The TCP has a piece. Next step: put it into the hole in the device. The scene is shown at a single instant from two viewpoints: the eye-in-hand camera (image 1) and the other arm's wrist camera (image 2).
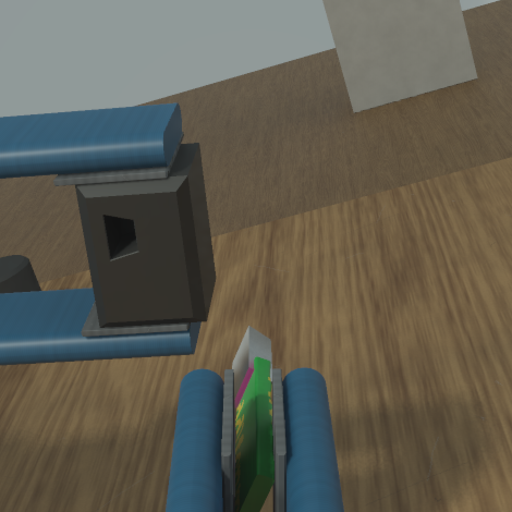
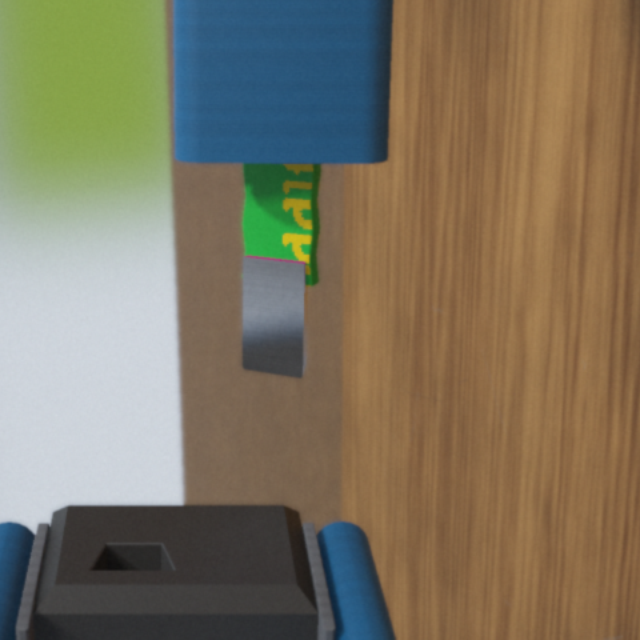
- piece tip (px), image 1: (252, 347)
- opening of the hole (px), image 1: (121, 237)
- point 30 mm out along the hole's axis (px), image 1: (85, 315)
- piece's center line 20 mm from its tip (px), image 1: (253, 410)
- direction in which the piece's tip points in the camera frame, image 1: [-0.01, -0.35, 0.94]
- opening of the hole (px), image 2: (133, 556)
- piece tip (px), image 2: (279, 368)
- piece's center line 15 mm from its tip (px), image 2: (280, 251)
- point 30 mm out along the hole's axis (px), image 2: (130, 298)
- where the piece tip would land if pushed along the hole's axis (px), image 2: (276, 457)
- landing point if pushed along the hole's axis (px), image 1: (256, 314)
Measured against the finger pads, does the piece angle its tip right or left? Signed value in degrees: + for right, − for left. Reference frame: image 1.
0.0
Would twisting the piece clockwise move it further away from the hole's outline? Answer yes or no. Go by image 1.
Yes
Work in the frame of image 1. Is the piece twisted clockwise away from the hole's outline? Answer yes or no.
Yes
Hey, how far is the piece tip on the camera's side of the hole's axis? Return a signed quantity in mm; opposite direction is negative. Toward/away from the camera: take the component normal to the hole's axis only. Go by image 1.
-8.2
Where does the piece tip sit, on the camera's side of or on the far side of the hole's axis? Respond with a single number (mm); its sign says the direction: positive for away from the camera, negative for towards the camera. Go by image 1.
8.2
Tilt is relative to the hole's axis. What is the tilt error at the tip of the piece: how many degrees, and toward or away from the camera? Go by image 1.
1.8° away from the camera
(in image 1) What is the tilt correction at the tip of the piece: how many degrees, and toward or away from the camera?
1.8° toward the camera
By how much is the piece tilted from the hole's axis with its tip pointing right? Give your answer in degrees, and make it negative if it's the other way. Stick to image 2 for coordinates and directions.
0.6
